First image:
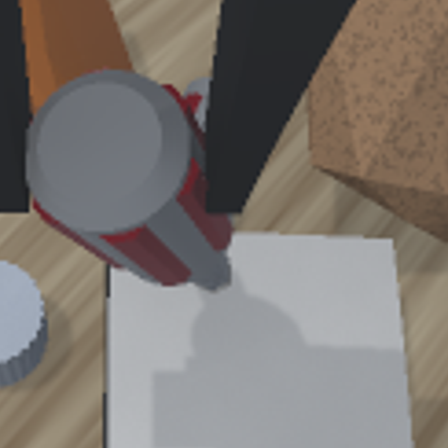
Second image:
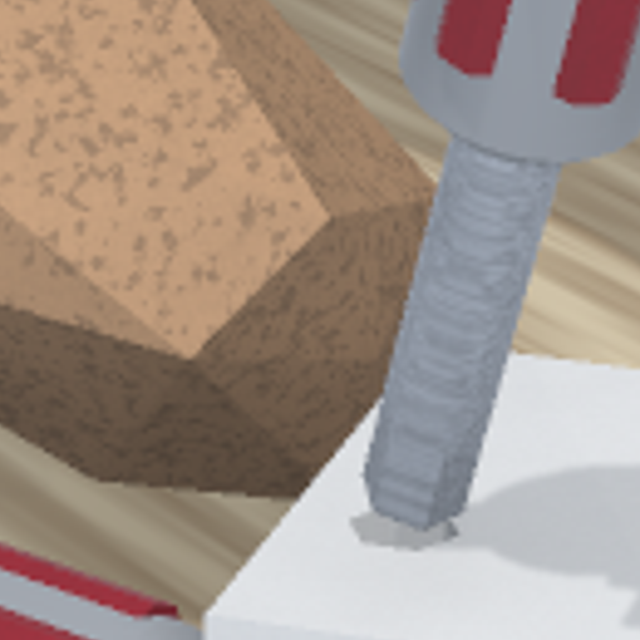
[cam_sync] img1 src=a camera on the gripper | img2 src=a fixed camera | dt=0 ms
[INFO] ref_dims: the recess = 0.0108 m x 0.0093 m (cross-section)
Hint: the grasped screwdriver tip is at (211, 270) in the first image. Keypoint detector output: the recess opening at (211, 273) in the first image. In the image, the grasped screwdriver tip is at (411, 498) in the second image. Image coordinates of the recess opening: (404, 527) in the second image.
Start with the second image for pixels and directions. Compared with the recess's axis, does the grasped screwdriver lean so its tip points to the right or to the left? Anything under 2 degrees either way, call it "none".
left
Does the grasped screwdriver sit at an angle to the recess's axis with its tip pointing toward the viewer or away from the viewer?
away
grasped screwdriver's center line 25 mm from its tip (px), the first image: (194, 250)
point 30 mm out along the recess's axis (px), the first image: (226, 212)
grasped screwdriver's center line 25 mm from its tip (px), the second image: (467, 292)
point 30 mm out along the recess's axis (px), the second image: (413, 222)
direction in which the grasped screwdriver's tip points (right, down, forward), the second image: [-0.24, 0.77, 0.59]
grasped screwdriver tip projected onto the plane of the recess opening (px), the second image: (410, 530)
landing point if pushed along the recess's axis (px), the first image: (210, 276)
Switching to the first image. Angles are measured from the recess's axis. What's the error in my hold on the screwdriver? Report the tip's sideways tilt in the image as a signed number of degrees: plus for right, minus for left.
10.3°
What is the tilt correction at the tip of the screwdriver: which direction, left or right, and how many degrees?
Left, 10.3°
